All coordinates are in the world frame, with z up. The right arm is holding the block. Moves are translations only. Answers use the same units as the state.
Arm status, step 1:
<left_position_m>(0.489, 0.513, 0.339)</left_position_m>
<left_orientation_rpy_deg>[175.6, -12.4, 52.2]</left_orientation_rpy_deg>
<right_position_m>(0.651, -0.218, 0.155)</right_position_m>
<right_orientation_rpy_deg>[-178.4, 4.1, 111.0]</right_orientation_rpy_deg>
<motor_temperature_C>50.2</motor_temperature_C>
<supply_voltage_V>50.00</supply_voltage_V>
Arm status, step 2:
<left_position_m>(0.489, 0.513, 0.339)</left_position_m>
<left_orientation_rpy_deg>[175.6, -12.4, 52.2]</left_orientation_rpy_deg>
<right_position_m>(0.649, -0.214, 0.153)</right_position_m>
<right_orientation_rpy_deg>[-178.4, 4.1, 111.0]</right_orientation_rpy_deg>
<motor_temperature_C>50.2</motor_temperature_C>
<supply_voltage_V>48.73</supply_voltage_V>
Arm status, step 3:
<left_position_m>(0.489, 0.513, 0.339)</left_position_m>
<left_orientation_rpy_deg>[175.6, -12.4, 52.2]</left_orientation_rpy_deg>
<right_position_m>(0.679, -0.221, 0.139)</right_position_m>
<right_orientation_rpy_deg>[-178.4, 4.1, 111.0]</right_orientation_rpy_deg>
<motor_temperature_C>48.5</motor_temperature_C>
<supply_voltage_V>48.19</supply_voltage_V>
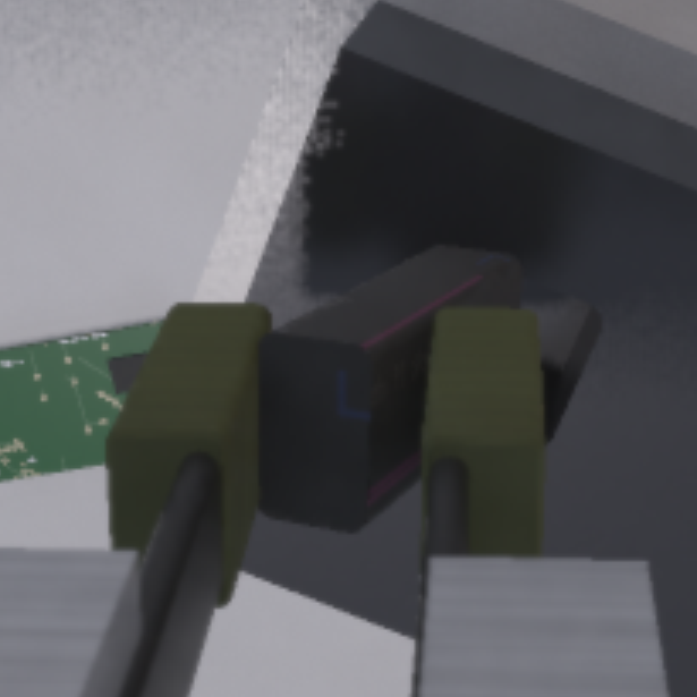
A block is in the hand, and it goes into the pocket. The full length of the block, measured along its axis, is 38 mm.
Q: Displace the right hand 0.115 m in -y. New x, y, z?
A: (0.679, -0.336, 0.139)

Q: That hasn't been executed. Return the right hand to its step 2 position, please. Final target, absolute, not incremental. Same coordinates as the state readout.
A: (0.649, -0.214, 0.153)
